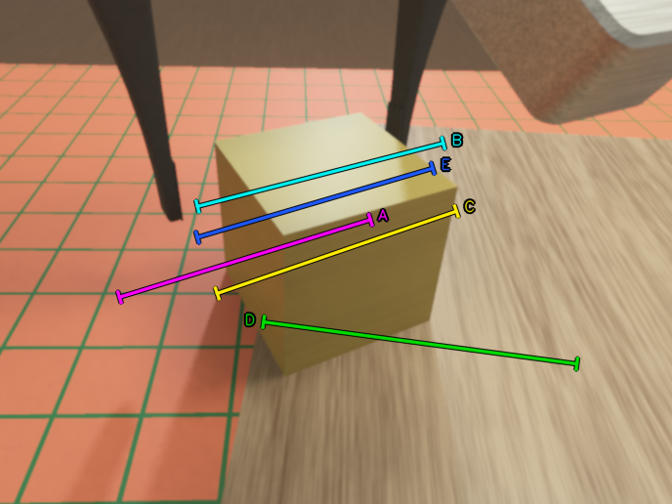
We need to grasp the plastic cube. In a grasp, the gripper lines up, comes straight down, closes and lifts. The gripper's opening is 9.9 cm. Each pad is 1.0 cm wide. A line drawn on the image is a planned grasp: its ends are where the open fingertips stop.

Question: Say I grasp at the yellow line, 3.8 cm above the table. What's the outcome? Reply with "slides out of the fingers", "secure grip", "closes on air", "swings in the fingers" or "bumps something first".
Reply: secure grip
